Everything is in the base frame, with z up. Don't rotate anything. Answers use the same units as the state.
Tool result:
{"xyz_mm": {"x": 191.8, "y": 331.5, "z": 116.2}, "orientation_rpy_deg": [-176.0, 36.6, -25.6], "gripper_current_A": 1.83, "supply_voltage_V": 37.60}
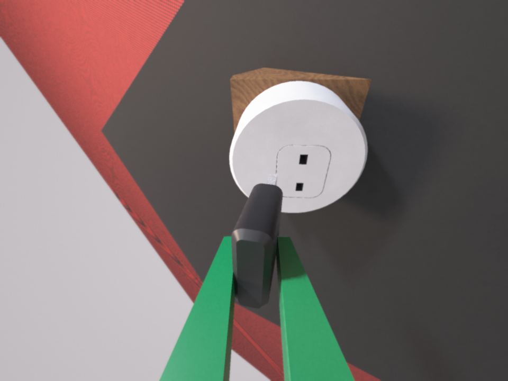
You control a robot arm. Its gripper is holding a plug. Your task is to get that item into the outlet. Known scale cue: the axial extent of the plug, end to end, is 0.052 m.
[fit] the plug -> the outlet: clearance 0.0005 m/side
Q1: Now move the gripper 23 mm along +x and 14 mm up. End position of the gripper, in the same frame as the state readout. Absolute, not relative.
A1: {"x": 214.8, "y": 331.5, "z": 130.2}
